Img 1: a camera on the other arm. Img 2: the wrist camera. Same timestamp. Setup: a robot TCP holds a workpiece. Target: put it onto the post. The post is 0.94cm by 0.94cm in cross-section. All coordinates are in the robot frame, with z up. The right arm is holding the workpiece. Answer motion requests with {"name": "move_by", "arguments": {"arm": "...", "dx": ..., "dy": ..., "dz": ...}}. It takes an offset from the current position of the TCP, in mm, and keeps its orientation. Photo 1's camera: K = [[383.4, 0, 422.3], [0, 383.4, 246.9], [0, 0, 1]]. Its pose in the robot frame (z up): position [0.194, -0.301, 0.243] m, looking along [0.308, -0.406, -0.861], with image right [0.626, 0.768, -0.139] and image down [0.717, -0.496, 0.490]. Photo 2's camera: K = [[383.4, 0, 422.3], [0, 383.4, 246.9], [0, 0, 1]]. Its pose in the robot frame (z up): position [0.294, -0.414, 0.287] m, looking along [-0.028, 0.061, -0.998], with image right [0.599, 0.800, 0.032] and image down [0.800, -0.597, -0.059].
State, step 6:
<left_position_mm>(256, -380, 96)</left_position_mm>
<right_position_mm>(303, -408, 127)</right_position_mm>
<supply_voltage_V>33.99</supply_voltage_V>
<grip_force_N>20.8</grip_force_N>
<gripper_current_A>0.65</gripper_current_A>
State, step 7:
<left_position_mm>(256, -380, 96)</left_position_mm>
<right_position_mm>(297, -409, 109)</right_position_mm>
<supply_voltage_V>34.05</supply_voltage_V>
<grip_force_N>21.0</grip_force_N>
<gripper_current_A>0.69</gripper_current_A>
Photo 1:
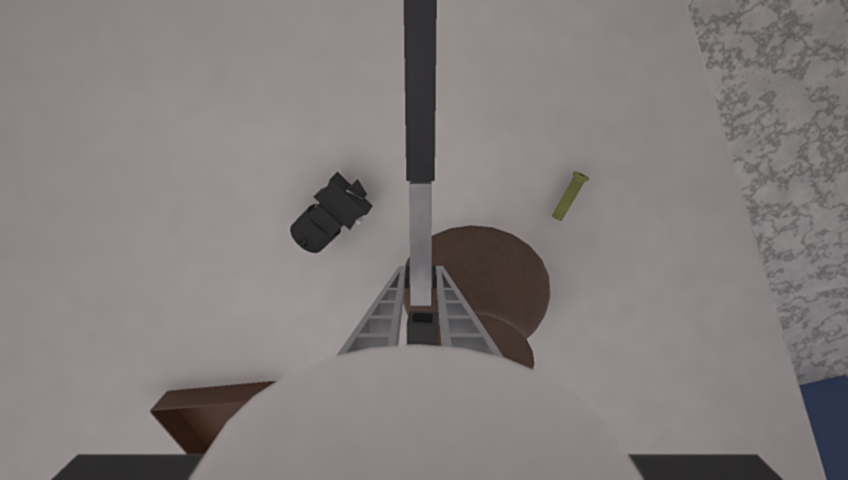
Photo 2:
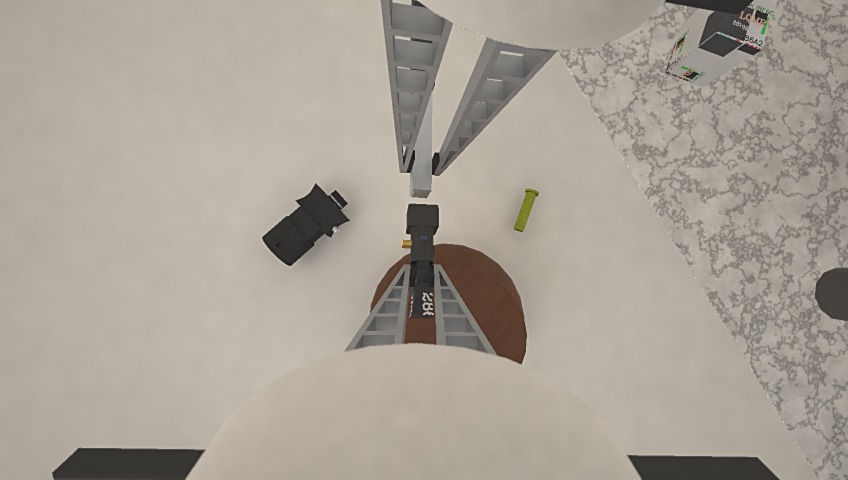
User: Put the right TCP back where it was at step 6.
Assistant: {"name": "move_by", "arguments": {"arm": "right", "dx": 6, "dy": 1, "dz": 18}}
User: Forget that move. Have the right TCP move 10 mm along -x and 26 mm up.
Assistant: {"name": "move_by", "arguments": {"arm": "right", "dx": -10, "dy": 0, "dz": 26}}
